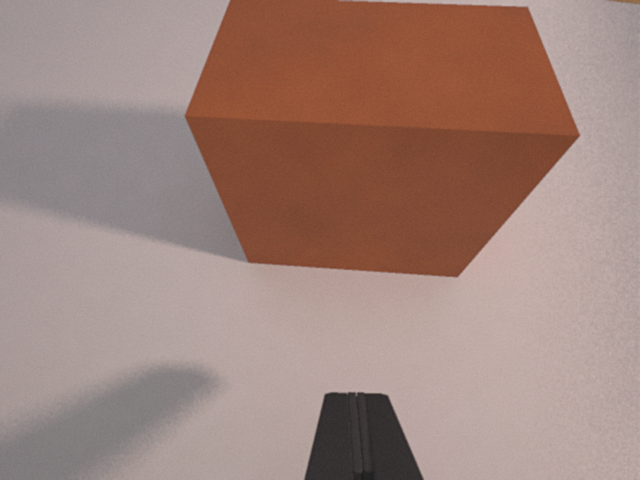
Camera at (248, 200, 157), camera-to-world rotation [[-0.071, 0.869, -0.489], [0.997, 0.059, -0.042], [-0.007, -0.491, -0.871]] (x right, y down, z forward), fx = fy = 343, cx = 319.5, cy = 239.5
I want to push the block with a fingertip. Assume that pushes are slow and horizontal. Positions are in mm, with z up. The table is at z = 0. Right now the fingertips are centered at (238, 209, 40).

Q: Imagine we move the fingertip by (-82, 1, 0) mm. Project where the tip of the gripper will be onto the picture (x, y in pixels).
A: (361, 189)

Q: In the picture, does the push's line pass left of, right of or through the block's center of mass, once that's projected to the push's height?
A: Through it

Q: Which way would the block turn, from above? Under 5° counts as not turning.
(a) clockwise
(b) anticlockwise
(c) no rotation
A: c
